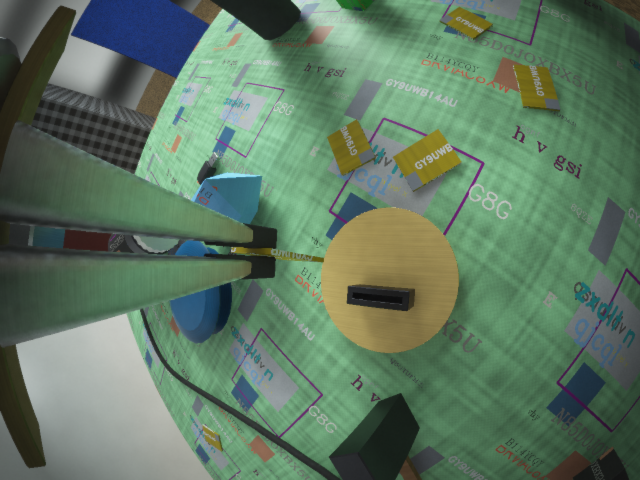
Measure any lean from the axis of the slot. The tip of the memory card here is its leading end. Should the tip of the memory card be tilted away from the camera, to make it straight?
Yes
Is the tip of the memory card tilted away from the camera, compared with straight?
No
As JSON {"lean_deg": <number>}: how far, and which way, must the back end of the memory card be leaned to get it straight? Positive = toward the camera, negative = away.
{"lean_deg": 3}
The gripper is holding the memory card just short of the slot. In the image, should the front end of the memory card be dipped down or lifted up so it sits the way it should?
up
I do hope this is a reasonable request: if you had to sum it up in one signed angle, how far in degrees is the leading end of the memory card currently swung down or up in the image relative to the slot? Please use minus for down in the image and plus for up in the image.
-4°
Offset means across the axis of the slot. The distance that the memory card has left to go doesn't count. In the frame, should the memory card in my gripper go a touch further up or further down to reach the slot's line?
down
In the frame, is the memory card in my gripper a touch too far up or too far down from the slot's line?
up
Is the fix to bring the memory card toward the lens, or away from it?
Toward the lens, 27.9 mm.
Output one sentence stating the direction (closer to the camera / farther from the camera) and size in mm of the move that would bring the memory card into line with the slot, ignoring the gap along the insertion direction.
Move it 27.9 mm closer to the camera.
